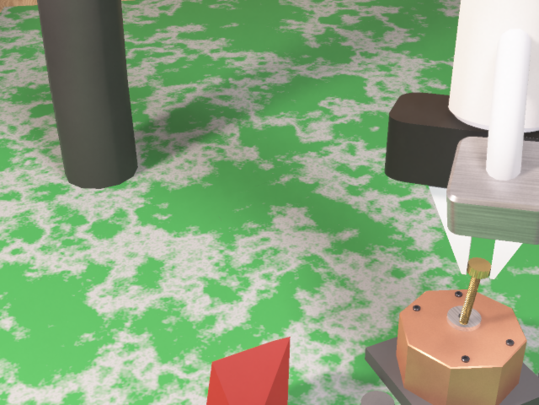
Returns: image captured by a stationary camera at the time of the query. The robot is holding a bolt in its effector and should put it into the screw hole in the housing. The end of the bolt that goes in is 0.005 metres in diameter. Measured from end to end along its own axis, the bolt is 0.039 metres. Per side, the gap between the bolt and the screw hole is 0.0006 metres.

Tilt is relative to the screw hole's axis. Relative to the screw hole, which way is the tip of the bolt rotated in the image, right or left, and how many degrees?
Left, 6 degrees

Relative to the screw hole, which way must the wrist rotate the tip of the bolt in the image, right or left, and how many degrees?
Right, 6 degrees

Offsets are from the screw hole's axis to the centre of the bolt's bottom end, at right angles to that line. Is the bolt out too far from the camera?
No

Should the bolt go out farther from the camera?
Yes

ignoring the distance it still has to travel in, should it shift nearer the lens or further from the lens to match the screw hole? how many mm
further from the lens, 5 mm
